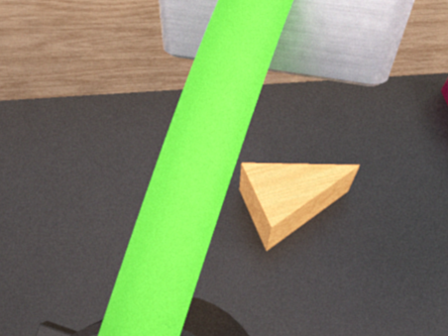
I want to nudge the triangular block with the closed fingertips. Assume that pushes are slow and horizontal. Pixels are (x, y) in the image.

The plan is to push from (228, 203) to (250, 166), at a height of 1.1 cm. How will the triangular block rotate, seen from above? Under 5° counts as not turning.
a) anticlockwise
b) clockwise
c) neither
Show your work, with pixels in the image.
In the image, it goes mostly up.
The center of mass is at (288, 196). Projected to the push's height, it's at (287, 202).
The push's line passes left of the center of mass.
Pushing up, left of the center of mass, turns it clockwise.
Answer: b
